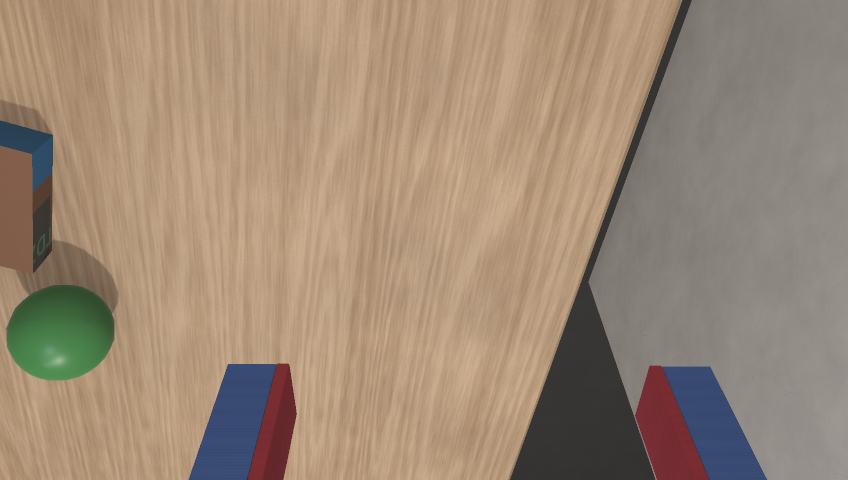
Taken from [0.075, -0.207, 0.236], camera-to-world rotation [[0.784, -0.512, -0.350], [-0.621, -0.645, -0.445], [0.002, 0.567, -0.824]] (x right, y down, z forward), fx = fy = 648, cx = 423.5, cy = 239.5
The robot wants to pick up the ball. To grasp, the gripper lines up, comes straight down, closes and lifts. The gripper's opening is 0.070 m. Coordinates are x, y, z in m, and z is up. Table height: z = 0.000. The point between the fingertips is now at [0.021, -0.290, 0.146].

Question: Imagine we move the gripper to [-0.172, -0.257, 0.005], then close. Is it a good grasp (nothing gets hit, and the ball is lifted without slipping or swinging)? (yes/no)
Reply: yes

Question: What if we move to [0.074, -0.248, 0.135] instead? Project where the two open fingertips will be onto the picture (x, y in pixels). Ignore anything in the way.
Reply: [359, 45] and [800, 49]

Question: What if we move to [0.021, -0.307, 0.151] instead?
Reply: [350, 452] and [687, 454]

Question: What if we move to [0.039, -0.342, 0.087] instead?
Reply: [490, 310] and [721, 311]

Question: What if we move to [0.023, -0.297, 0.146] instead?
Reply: [324, 403] and [665, 404]

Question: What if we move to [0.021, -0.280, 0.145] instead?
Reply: [258, 359] and [617, 361]

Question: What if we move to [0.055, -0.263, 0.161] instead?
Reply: [311, 265] and [793, 268]

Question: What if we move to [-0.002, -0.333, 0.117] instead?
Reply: [363, 430] and [612, 431]
